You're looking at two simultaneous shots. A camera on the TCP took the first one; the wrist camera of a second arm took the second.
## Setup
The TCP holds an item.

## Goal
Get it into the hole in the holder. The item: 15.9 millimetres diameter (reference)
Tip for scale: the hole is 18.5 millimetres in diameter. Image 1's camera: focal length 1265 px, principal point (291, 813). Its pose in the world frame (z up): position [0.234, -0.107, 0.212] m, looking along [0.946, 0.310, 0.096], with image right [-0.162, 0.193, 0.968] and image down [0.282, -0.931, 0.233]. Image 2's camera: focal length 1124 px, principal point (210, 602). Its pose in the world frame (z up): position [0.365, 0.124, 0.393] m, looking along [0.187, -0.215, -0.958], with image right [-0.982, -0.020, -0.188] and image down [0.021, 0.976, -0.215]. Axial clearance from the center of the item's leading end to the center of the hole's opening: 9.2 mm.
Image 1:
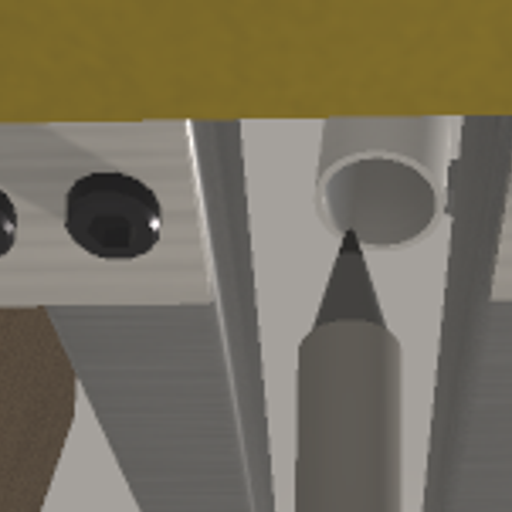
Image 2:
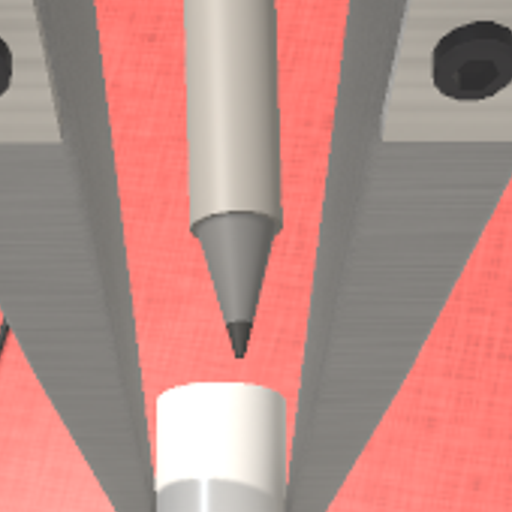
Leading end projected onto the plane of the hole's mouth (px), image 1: (355, 186)
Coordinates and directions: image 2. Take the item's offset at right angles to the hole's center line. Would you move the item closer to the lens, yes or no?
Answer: Yes
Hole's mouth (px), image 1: (379, 203)
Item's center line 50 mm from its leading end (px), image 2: (231, 68)
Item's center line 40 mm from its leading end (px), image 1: (348, 456)
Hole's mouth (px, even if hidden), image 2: (221, 402)
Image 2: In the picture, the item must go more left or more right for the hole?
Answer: More left
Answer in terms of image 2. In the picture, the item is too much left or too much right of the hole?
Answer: Too much right
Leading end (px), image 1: (350, 233)
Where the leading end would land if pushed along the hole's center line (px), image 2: (240, 409)
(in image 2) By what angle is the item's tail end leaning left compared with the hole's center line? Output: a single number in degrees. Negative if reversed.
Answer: 2
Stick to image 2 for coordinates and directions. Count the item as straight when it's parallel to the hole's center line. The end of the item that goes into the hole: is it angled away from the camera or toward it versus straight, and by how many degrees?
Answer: Away from the camera, 5°
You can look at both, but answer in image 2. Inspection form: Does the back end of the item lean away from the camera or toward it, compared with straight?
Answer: The back end leans 5° toward the camera.
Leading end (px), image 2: (240, 357)
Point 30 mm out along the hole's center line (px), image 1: (362, 358)
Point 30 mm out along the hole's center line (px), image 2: (221, 230)
